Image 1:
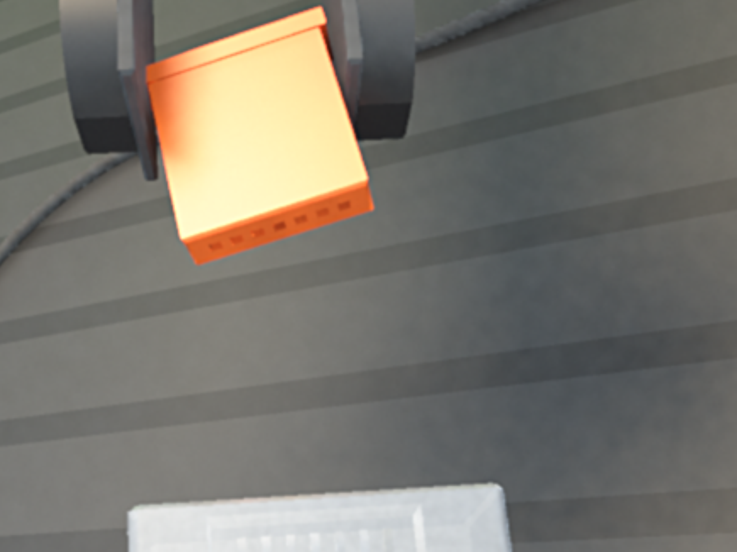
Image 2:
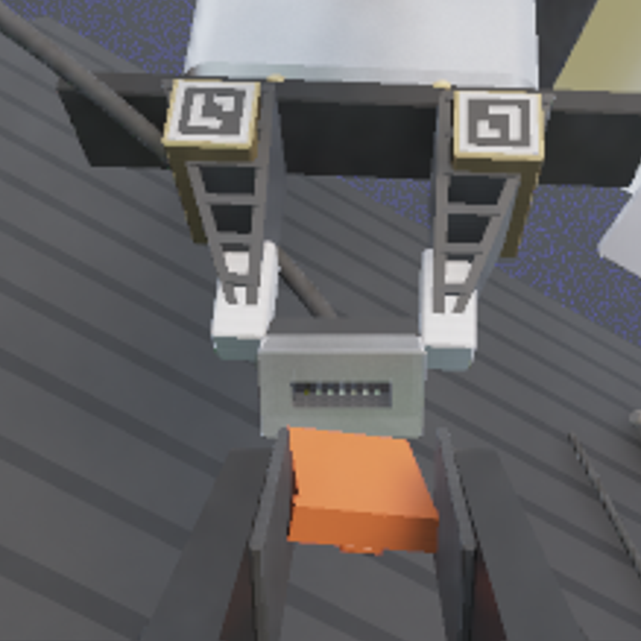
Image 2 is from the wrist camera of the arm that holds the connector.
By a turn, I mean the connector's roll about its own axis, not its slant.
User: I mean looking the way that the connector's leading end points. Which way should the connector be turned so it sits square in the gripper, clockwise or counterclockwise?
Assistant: counterclockwise
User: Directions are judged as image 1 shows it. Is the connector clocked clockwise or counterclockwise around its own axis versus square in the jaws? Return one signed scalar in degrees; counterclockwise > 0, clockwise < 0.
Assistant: 12.2
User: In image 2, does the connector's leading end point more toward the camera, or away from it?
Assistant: away
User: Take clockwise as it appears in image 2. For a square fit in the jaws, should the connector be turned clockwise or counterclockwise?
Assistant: counterclockwise
